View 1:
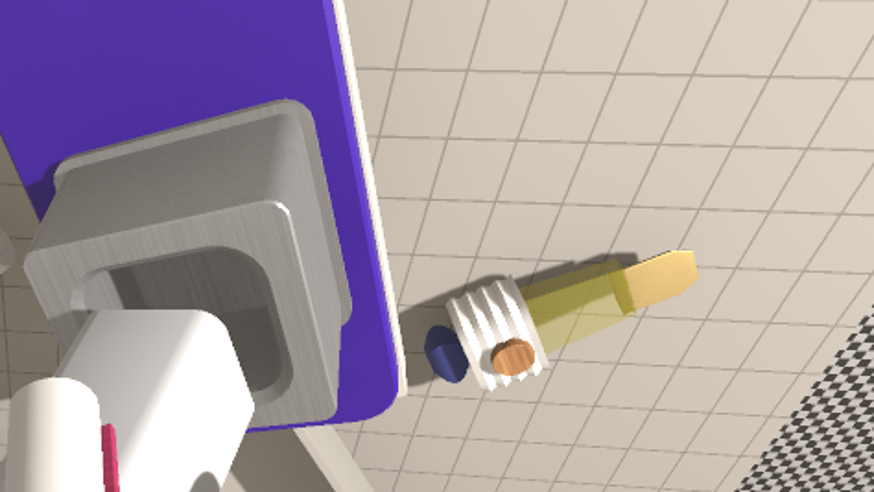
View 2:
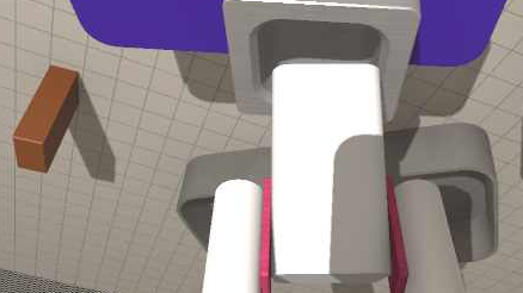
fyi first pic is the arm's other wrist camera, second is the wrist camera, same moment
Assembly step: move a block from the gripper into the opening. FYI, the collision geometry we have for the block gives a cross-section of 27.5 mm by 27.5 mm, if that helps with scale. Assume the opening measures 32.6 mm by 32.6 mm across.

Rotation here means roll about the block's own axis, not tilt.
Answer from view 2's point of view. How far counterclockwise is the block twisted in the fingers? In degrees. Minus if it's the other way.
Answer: 0
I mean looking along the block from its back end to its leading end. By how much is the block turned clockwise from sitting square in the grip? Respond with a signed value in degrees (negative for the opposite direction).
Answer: 0
